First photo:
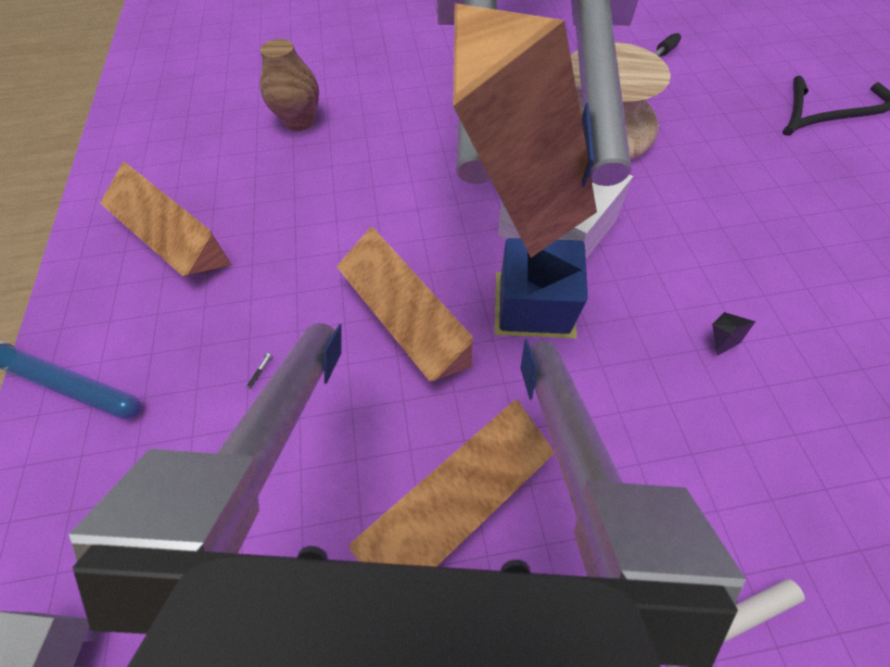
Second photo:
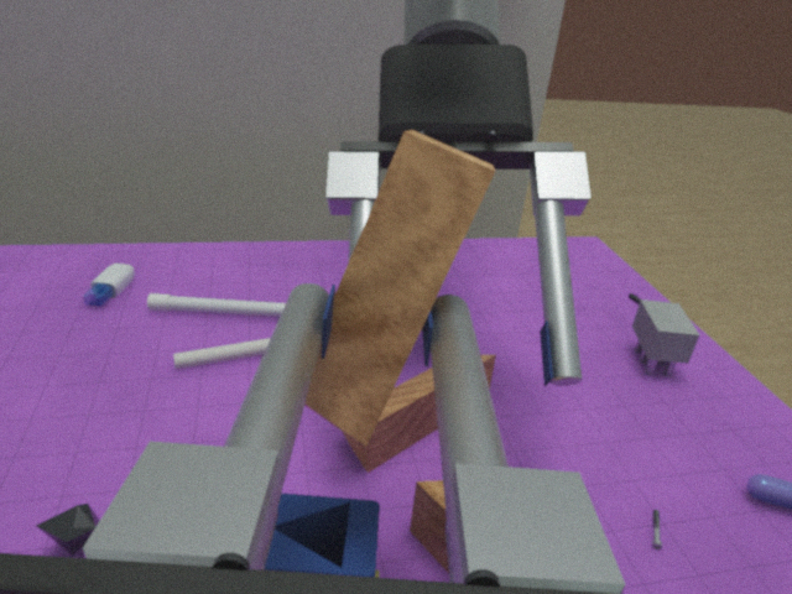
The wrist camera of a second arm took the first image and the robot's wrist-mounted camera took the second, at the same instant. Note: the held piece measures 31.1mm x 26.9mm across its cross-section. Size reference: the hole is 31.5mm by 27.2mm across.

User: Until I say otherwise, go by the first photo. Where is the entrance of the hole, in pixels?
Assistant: [545, 268]

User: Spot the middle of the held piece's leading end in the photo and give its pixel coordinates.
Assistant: [552, 220]

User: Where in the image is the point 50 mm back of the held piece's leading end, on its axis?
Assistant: [526, 148]

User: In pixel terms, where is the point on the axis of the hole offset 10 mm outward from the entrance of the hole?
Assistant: [548, 257]

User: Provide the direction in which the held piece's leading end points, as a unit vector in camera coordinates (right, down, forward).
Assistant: [0.35, 0.25, 0.90]

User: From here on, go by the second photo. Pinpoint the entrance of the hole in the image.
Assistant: [321, 530]

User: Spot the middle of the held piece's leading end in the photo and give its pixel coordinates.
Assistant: [341, 416]

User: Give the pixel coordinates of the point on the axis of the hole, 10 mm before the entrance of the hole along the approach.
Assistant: [322, 508]

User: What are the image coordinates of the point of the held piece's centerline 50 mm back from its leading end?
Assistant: [401, 283]

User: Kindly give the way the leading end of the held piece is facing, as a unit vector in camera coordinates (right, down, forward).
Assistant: [-0.40, 0.89, 0.22]

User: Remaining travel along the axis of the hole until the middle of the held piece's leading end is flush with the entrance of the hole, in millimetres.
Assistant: 45.2 mm

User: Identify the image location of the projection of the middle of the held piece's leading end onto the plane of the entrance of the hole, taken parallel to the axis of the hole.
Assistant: [335, 521]

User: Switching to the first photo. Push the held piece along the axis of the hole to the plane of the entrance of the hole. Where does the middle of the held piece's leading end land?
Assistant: [536, 277]

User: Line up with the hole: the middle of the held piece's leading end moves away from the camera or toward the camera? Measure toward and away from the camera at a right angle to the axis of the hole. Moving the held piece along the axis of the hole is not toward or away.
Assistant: Away

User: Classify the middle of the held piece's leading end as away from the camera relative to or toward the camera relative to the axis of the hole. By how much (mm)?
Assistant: Toward, 6.0 mm

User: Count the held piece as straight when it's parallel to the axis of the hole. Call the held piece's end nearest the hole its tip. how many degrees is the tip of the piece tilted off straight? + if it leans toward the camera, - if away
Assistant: -13.5°

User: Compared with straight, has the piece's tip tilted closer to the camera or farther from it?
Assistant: Farther from the camera.

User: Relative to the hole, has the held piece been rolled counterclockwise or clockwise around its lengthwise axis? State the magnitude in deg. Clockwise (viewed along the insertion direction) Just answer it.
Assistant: Counterclockwise, 0.9°

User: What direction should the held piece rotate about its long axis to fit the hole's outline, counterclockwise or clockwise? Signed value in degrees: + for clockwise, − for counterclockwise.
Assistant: +0.9

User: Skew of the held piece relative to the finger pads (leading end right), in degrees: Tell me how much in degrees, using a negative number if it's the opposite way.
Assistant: +18.8

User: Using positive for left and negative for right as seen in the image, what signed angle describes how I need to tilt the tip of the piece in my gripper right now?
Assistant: 15.9°

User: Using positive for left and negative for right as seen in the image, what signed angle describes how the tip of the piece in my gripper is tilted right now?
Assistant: -15.9°

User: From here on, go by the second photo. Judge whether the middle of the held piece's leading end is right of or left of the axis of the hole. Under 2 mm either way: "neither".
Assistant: Right
